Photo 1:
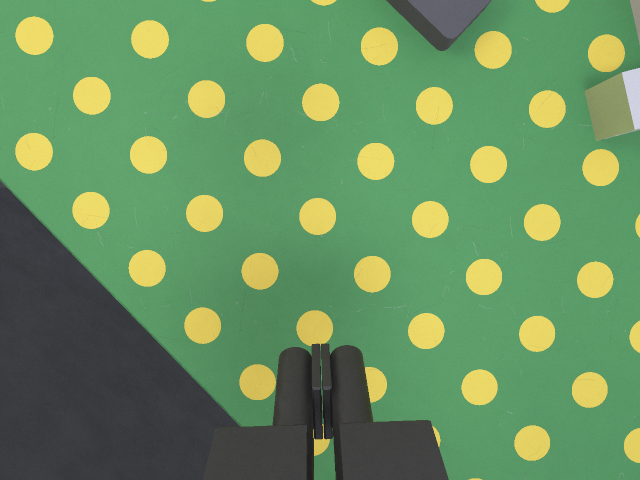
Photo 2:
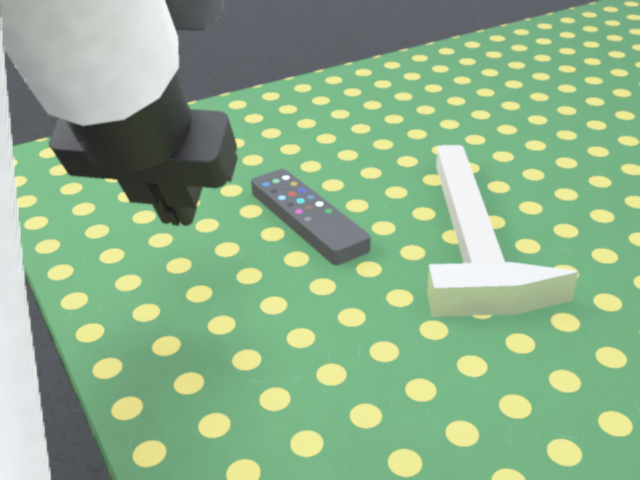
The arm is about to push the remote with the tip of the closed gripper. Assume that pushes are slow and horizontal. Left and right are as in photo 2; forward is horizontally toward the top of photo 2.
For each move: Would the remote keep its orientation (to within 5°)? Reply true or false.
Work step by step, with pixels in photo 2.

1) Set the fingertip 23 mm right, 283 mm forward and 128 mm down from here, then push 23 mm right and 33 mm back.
Center of mass: (307, 213)
Path: (256, 172) to (275, 187)
The line of the push goes through the center of mass.
That leaves almost no lever to turn it.
Answer: true
